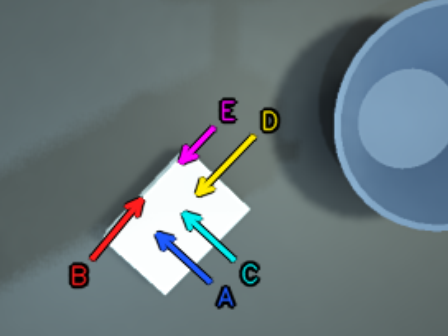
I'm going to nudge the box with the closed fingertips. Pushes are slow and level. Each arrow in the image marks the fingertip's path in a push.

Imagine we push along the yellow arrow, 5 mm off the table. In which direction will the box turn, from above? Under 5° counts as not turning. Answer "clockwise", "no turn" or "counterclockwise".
no turn
